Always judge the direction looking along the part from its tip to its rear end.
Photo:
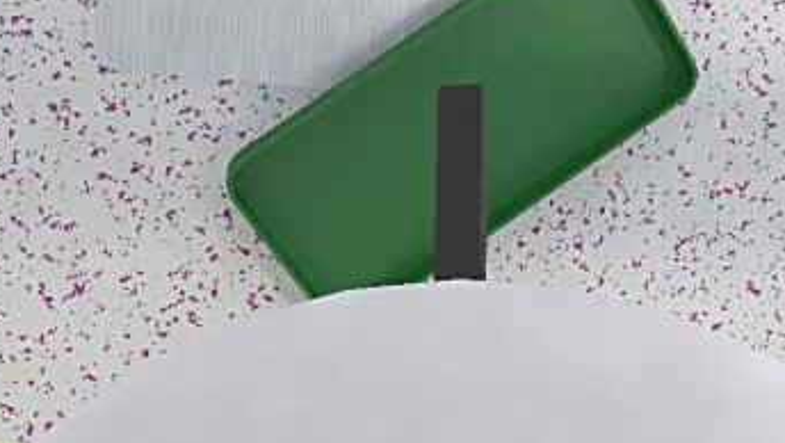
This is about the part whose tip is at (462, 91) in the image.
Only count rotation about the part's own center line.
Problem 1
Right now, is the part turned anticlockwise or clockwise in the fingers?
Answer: clockwise
